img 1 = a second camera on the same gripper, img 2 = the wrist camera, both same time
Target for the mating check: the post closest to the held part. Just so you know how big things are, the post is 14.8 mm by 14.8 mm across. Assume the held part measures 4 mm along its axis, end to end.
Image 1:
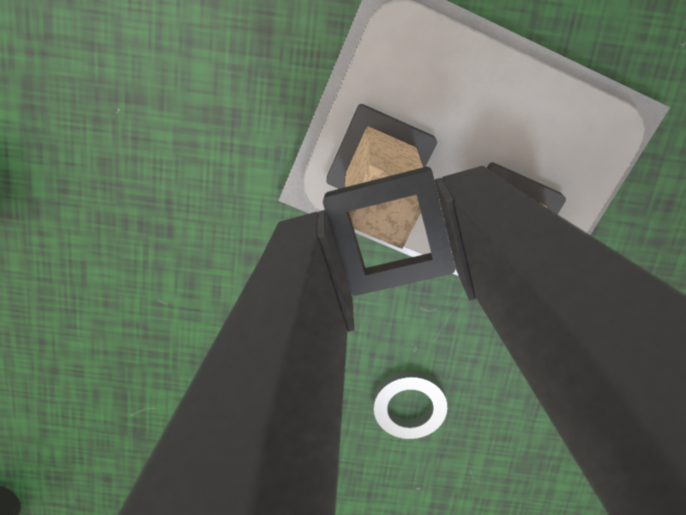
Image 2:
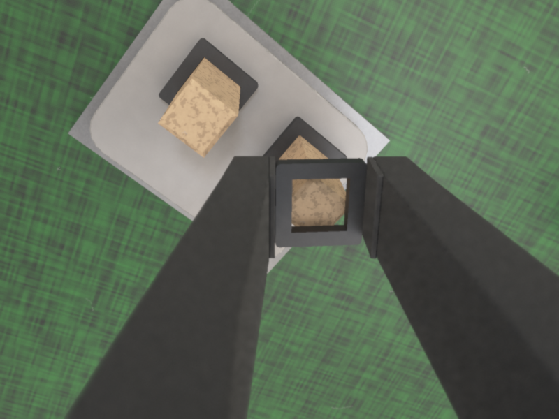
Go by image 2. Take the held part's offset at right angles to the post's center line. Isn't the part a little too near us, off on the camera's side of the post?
Yes
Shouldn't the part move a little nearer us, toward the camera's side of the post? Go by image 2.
No
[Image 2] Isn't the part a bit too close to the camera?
Yes
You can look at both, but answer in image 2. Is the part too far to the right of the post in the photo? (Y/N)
Y
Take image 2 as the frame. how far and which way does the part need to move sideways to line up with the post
1.5 mm left
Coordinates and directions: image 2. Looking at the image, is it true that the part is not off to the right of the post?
No
